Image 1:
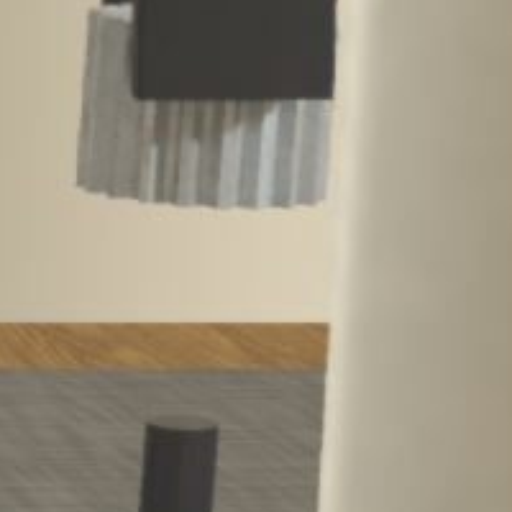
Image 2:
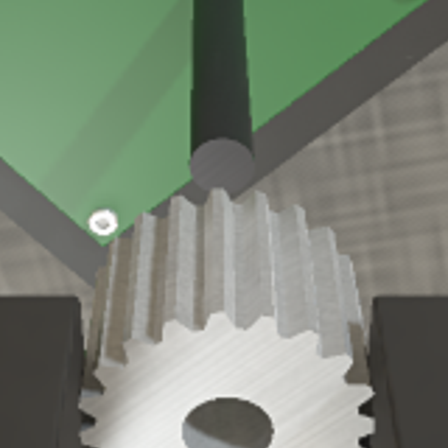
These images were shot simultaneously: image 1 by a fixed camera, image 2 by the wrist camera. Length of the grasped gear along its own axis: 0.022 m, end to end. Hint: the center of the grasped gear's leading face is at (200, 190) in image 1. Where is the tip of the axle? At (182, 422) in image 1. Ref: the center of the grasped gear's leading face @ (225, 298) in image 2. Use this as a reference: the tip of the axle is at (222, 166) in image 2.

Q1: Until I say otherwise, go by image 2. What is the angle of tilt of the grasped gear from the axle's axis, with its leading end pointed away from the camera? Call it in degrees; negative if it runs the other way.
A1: 0
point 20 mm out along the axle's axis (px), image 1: (195, 264)
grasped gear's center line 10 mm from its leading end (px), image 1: (207, 111)
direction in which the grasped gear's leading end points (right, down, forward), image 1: [-0.08, 1.00, 0.02]
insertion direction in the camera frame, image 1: [-0.08, 1.00, 0.03]
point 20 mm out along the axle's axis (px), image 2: (224, 251)
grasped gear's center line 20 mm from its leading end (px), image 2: (227, 419)
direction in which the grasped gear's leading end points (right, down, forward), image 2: [0.01, -0.48, 0.88]
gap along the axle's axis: 29 mm
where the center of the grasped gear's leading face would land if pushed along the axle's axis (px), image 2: (222, 166)
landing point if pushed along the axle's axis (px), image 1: (182, 422)
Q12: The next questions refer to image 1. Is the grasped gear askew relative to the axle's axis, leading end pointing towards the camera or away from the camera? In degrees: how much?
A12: 0 degrees
